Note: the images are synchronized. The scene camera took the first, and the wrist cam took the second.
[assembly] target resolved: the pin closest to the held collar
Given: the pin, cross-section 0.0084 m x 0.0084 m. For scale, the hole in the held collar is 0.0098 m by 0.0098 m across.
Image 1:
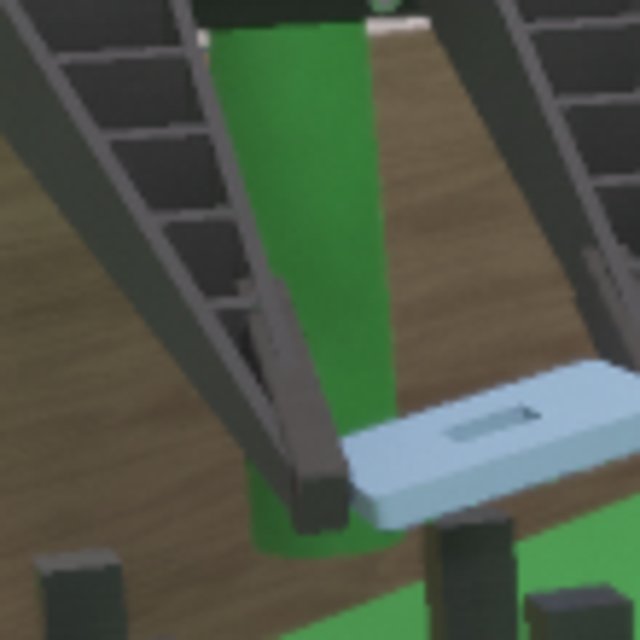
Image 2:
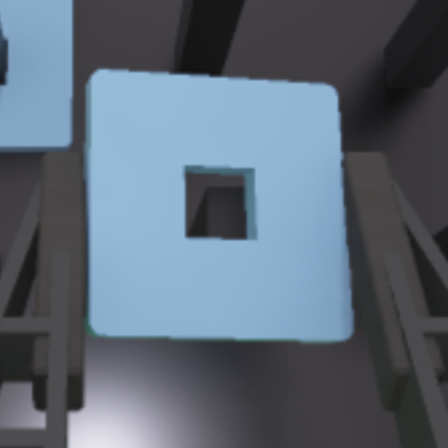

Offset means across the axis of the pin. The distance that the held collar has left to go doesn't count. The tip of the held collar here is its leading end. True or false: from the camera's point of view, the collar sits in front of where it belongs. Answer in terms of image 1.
False
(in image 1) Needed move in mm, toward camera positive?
1.4 mm
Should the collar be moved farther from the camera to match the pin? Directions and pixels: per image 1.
No
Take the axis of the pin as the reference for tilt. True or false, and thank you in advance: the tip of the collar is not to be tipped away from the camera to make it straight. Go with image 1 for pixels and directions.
True
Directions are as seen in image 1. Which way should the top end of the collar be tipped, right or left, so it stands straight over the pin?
It should be tipped right.
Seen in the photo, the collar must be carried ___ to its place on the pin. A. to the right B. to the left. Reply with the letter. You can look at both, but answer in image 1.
B
